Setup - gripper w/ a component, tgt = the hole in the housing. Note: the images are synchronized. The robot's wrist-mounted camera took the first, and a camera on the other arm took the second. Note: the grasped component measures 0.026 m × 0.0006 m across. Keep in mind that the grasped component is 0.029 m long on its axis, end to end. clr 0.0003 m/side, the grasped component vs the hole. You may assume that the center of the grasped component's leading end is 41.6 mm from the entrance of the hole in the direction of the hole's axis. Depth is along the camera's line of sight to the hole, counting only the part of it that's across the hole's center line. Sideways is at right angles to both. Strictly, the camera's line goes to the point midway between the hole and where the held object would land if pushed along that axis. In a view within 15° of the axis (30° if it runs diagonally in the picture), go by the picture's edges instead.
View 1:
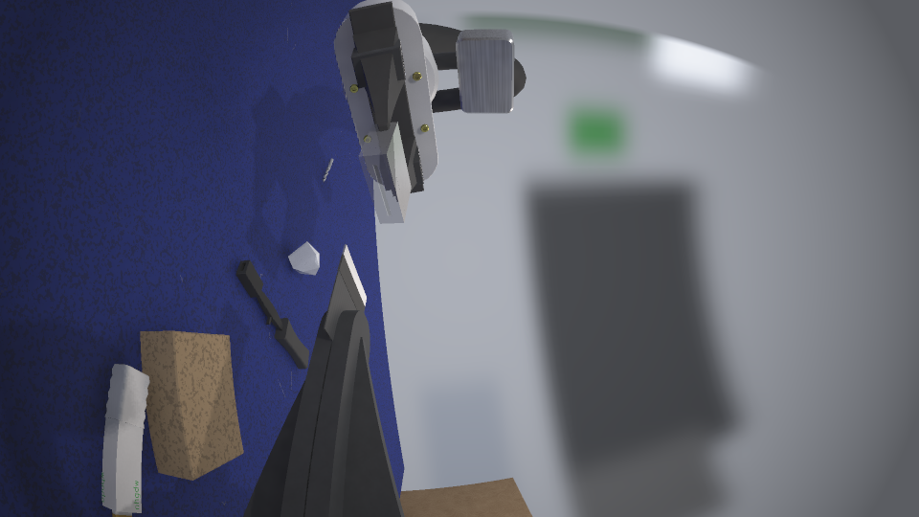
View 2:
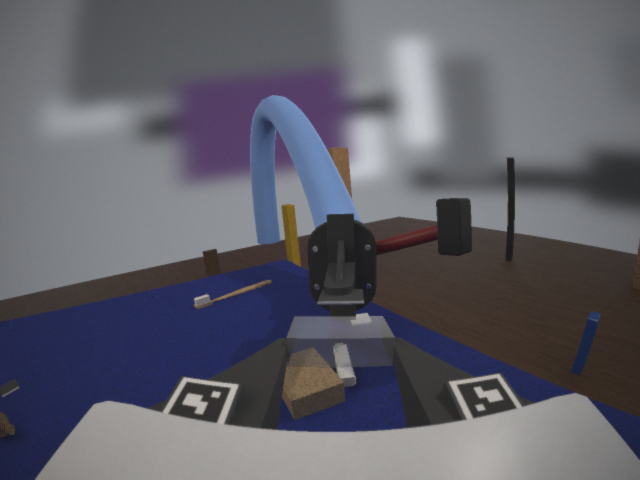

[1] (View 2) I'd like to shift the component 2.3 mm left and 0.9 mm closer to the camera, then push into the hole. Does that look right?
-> No. Tilt the component's tail end 5° left and 3° farther from the camera, pivoting on its leading end. Then make that move, and push it straight in.
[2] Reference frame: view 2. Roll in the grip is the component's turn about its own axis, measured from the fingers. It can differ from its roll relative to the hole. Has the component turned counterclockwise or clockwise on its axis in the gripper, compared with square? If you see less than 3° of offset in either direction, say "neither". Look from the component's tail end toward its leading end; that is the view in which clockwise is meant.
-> neither
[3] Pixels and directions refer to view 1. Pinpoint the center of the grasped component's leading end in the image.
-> (356, 273)
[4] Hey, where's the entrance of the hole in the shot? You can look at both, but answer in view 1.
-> (382, 192)
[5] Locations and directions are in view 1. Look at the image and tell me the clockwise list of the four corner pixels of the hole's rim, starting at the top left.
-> (373, 165), (376, 165), (391, 215), (388, 215)
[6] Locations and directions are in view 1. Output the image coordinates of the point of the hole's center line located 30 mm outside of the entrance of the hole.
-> (367, 249)
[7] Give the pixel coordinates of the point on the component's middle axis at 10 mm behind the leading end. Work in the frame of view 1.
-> (350, 298)
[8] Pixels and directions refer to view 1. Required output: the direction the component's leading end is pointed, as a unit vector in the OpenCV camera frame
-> [-0.02, -0.73, 0.68]
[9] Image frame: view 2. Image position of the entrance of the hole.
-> (338, 329)
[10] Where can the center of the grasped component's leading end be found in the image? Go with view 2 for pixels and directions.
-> (340, 303)
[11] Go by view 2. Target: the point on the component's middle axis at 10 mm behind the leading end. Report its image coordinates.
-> (341, 298)
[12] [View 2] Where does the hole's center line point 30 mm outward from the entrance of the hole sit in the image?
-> (336, 308)
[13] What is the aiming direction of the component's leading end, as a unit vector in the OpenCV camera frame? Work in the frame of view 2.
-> [-0.11, 0.11, -0.99]
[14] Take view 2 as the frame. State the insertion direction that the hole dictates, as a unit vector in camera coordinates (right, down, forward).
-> [-0.03, 0.06, -1.00]
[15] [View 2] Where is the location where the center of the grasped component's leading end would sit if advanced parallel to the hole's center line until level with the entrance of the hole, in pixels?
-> (344, 330)
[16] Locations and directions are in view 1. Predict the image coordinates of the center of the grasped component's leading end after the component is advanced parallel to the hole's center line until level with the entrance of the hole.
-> (379, 187)
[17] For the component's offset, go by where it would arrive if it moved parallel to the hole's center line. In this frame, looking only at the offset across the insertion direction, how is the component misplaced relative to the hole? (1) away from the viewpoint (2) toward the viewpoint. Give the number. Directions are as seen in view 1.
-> 2
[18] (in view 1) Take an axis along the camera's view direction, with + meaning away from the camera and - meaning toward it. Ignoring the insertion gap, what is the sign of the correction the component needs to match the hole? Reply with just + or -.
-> +
